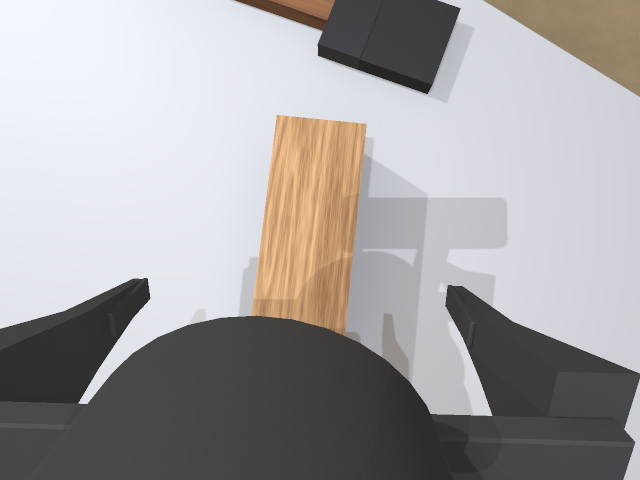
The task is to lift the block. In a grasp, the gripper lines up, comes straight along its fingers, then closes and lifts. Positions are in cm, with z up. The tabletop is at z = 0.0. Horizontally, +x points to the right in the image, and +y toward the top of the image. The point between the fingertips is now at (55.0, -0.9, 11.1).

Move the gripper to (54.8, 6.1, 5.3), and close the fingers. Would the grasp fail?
Yes

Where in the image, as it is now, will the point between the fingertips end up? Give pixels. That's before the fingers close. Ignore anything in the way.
(302, 140)

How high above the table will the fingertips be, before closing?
5.3 cm

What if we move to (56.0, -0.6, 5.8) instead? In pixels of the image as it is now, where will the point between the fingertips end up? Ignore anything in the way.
(328, 283)

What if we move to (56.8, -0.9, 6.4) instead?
(347, 290)

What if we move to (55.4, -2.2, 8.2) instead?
(312, 326)

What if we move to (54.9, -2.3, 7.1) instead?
(301, 325)
